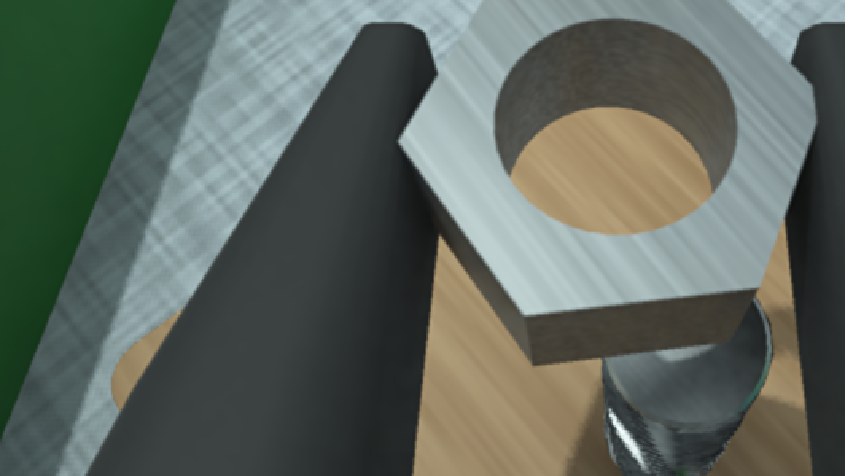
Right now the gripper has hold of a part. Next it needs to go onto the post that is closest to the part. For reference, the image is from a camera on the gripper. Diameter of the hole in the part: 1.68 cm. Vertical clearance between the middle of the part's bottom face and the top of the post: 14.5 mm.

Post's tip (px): (687, 339)
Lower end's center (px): (610, 197)
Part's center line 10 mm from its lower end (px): (614, 142)
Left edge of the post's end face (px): (608, 329)
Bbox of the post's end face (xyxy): [608, 263, 767, 422]
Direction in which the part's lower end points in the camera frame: [-0.03, 0.49, 0.87]
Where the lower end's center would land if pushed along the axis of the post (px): (610, 258)
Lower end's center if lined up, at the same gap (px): (700, 289)
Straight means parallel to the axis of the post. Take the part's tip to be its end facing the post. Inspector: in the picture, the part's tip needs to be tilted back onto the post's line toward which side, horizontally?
Right
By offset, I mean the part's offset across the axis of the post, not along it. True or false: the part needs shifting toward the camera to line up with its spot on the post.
True
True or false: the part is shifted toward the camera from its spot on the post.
False
